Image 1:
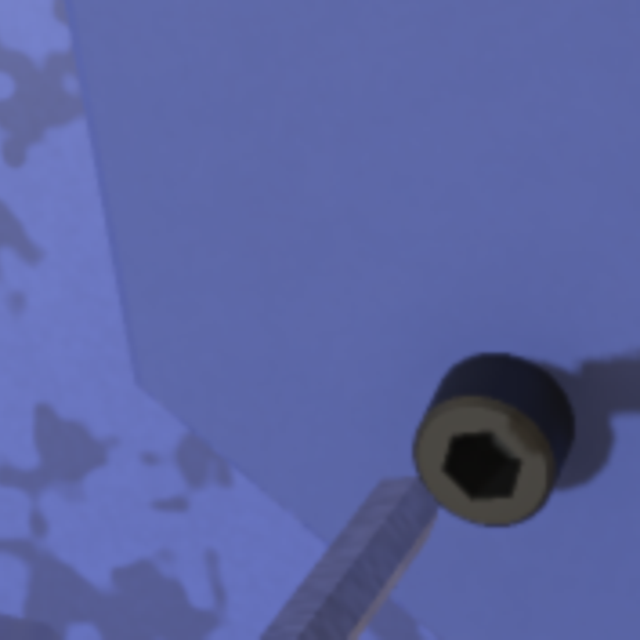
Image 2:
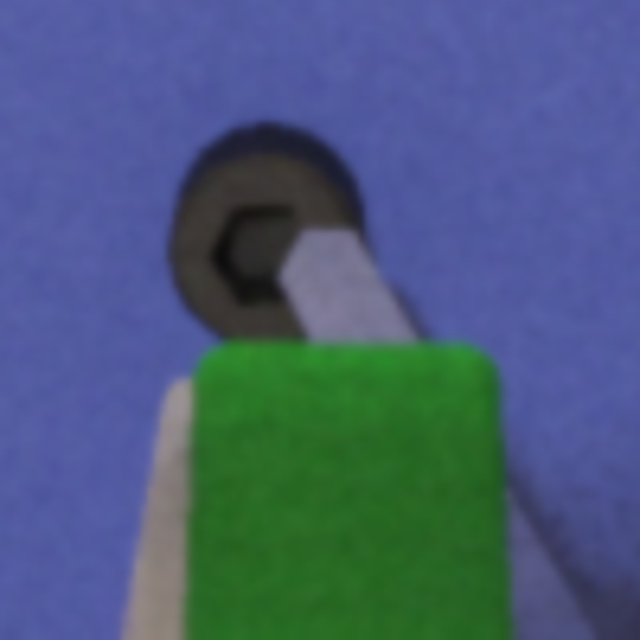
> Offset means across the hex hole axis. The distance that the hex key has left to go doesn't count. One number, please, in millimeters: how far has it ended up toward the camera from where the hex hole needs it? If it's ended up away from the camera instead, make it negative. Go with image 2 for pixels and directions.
+3 mm
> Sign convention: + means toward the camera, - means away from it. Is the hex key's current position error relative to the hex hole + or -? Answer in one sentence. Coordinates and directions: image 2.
The error is +.
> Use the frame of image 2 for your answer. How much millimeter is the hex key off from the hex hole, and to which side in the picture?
2 mm to the right
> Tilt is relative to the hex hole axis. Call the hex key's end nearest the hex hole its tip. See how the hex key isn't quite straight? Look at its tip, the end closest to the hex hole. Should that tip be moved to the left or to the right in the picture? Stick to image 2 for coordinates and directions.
Right
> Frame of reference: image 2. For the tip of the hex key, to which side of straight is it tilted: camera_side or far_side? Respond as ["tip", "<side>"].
["tip", "far_side"]
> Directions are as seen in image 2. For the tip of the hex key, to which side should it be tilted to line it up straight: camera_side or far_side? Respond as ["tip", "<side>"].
["tip", "camera_side"]
